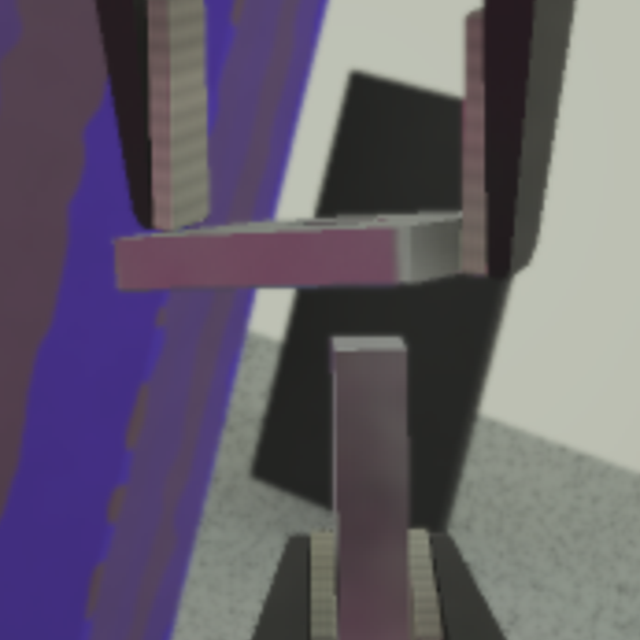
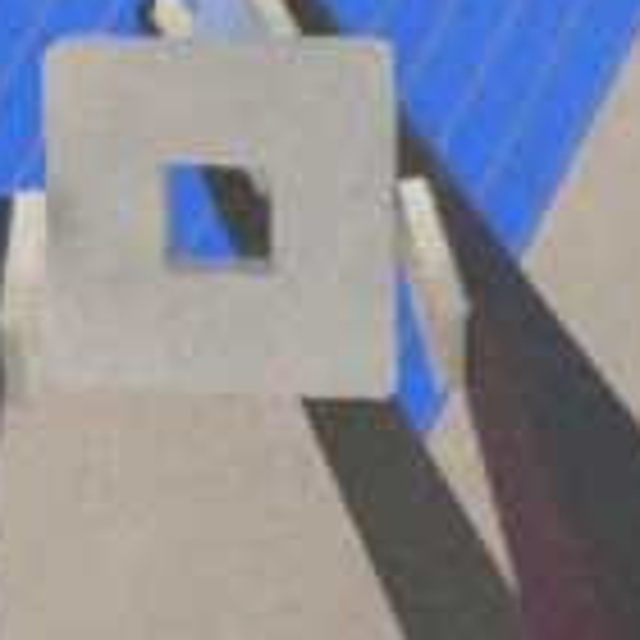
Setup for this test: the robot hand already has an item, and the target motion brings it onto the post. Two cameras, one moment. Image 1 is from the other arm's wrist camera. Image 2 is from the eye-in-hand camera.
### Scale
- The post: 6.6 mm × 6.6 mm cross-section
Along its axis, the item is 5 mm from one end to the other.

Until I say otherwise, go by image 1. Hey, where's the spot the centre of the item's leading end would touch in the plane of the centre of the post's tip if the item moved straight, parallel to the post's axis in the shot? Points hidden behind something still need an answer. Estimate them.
(331, 357)

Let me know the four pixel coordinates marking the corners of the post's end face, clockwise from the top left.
(331, 337), (399, 335), (407, 349), (335, 351)

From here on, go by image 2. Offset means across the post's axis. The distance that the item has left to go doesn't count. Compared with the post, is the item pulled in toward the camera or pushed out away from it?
Pushed out

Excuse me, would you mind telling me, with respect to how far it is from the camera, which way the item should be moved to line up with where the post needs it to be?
Nearer the camera

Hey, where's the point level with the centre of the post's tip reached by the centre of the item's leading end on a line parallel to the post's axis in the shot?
(228, 177)

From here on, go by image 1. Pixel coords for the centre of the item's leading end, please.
(330, 274)

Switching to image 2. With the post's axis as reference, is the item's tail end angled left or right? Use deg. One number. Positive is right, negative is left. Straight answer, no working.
-5

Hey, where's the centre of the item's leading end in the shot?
(224, 205)

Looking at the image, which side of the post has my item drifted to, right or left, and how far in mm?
Right, 1 mm

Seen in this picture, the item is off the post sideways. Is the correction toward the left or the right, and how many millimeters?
Toward the left, 1 mm

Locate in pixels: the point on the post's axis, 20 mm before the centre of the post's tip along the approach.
(218, 163)

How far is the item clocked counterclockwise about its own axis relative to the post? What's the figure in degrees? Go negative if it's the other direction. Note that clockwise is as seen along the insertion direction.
-31

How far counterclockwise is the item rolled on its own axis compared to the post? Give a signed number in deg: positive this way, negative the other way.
-31

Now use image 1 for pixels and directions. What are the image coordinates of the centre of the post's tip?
(368, 343)

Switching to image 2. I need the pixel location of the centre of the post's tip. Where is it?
(228, 96)

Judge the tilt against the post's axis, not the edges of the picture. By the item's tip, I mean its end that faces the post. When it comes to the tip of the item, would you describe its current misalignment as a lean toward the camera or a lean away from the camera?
Away

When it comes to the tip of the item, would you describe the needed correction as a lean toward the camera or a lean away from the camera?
Toward

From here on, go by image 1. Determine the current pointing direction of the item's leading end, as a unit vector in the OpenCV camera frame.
[0.06, 1.00, -0.01]

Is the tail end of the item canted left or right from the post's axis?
Left

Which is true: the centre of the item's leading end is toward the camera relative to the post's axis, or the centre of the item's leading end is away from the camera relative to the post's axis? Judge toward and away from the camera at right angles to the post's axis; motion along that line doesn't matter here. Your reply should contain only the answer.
Toward

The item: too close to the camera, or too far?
Too close
